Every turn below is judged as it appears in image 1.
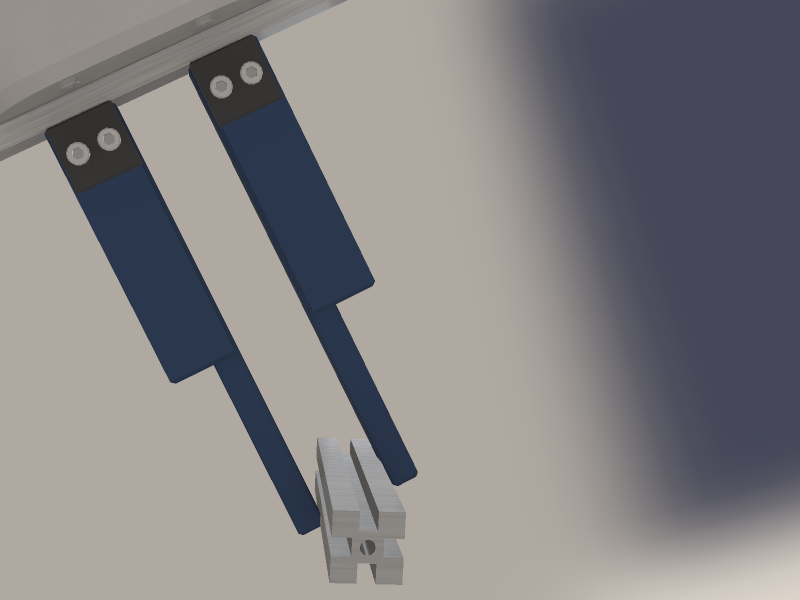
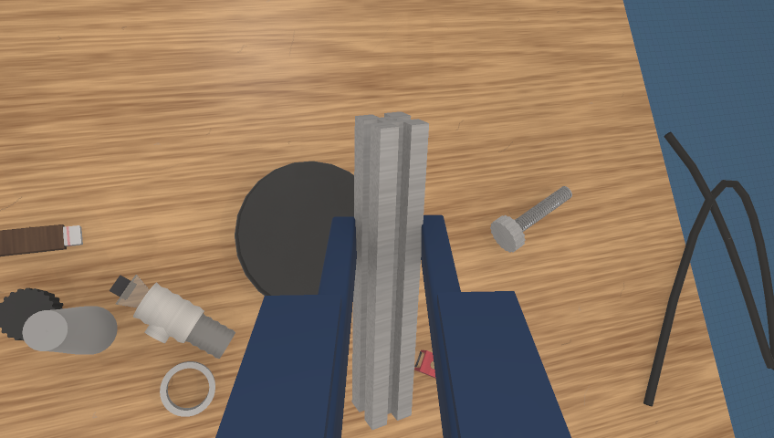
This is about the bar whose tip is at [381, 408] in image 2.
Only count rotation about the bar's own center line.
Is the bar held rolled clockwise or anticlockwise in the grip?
Clockwise
